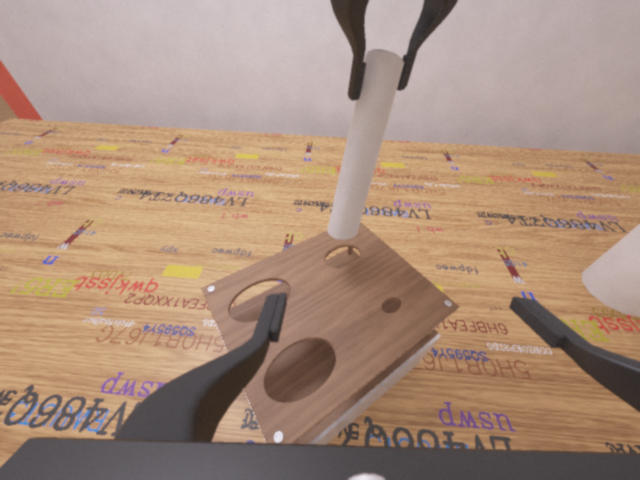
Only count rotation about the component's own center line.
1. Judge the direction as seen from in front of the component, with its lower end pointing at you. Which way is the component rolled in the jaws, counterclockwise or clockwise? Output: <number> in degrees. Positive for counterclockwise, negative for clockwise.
-33
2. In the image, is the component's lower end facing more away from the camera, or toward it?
away
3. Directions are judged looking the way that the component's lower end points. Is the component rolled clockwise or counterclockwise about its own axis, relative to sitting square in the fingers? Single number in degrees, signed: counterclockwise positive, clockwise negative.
33
